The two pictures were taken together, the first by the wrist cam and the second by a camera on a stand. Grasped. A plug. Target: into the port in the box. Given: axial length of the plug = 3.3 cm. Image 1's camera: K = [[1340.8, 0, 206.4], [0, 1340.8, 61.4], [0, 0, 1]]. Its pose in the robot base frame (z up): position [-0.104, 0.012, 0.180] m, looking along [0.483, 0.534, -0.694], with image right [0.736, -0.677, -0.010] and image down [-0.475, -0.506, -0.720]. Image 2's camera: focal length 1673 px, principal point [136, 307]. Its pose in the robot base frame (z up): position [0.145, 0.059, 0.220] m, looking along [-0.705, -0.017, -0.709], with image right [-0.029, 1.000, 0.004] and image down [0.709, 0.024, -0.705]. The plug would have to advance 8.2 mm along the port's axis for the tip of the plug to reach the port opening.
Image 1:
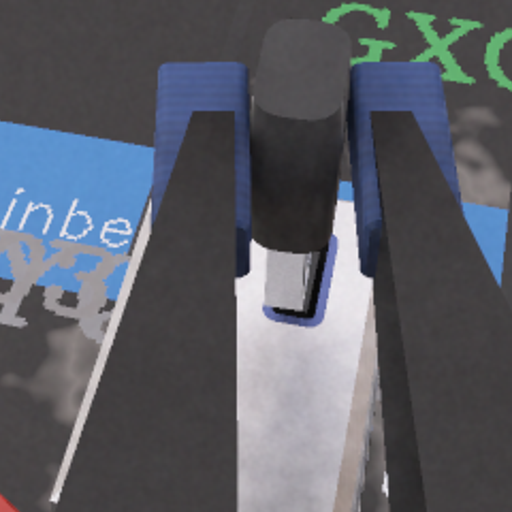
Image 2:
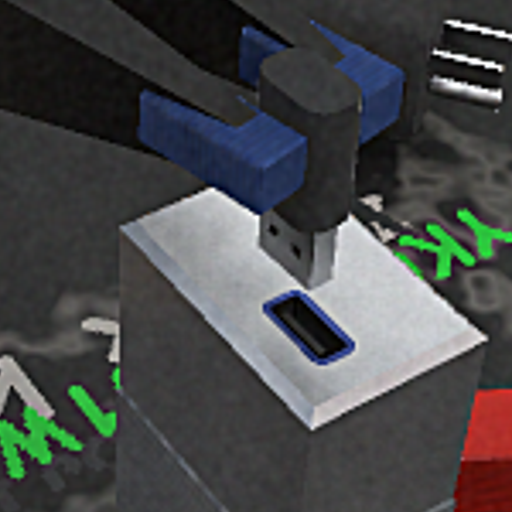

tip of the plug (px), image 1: [290, 268]
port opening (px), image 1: [301, 275]
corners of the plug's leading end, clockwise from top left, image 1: [278, 226], [315, 231], [302, 312], [263, 306]
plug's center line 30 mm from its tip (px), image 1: [301, 90]
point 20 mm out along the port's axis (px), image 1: [308, 169]
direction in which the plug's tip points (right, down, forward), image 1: [0.00, 0.72, 0.70]
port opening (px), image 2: [308, 326]
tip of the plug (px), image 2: [294, 263]
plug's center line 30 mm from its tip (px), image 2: [308, 99]
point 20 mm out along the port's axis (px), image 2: [319, 226]
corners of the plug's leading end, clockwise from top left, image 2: [256, 246], [280, 234], [333, 280], [308, 293]
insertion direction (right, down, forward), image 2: [0.00, 0.71, 0.71]
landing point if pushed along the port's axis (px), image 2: [290, 303]
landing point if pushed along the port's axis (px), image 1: [287, 309]
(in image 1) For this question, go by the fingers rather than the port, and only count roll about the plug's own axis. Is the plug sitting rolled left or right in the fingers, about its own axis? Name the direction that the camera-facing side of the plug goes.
left
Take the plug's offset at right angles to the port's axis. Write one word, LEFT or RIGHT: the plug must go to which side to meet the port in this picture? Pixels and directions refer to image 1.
RIGHT
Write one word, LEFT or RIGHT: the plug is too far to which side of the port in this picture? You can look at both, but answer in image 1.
LEFT
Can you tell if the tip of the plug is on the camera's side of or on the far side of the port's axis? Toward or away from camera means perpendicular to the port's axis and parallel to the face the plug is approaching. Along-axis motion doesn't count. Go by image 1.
camera's side
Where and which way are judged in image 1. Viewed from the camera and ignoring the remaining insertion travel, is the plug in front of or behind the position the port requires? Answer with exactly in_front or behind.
in_front
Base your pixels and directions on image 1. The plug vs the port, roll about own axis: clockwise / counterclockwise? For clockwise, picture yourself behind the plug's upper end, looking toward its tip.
counterclockwise
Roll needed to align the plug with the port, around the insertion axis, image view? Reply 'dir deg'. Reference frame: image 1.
cw 2
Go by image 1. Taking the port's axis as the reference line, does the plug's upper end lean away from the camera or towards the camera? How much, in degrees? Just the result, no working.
0°
